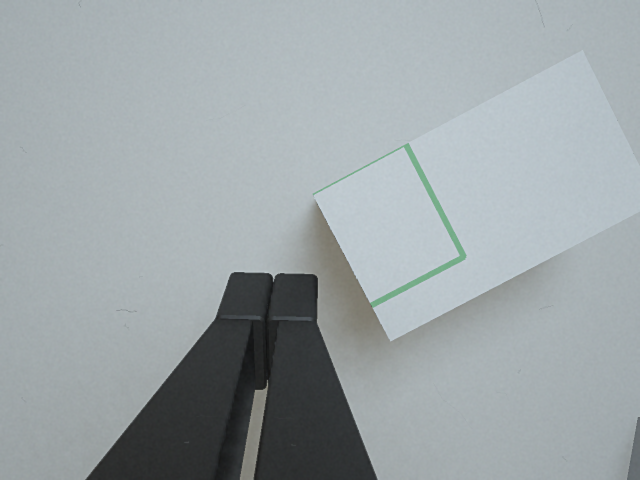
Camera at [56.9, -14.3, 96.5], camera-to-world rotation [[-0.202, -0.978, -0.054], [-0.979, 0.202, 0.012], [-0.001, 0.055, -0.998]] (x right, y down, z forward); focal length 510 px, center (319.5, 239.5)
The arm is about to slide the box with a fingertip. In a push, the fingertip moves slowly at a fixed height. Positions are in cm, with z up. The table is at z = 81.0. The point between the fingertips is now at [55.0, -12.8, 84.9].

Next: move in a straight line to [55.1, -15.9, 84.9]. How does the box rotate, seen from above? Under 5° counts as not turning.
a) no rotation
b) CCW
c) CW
b
